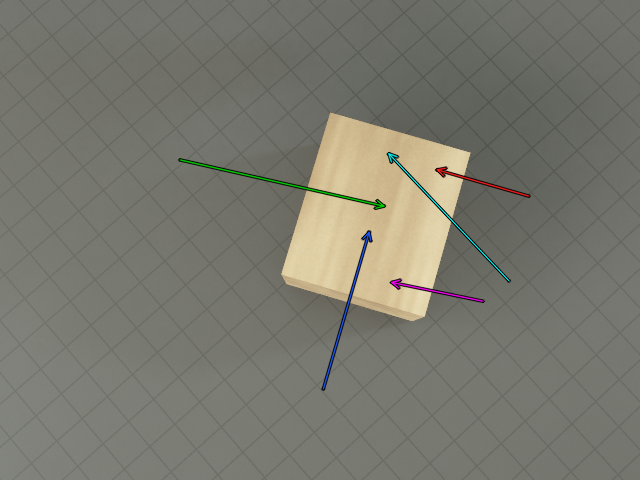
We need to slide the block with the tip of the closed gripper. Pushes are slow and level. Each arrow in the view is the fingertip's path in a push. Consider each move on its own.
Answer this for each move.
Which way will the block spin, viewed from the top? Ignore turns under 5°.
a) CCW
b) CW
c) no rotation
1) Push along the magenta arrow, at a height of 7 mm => b
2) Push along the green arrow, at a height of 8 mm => b
